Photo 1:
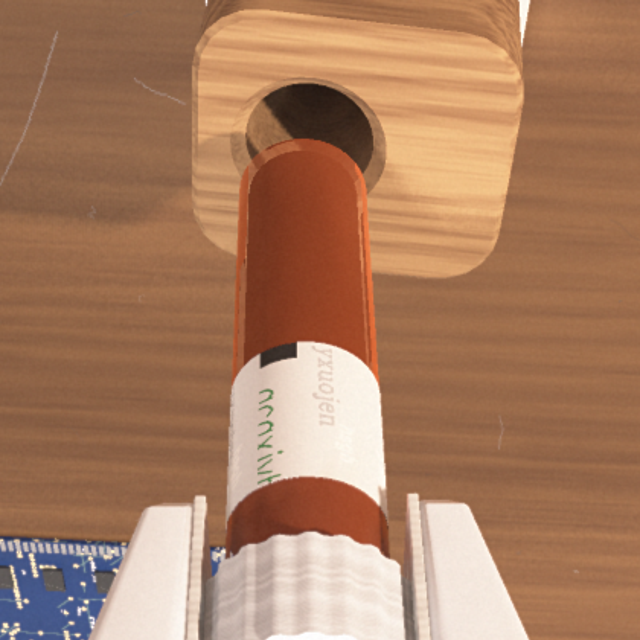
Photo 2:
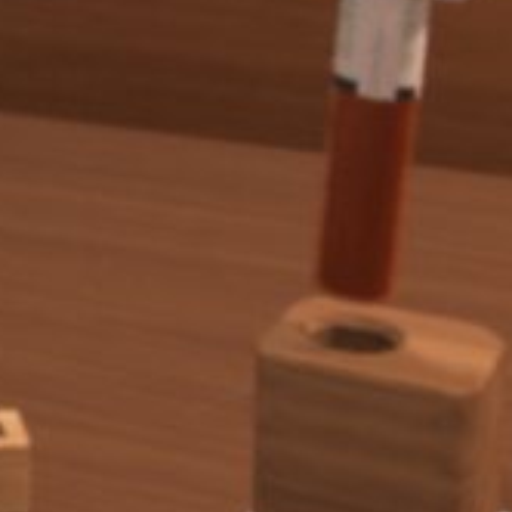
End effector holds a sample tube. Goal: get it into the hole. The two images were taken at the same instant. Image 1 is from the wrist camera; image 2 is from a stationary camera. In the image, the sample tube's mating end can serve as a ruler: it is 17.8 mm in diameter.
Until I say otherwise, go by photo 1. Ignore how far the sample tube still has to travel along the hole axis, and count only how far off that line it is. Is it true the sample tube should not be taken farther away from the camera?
Yes
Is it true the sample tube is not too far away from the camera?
No
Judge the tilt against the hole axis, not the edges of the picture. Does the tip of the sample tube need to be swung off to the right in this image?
Yes.
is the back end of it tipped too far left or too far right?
right
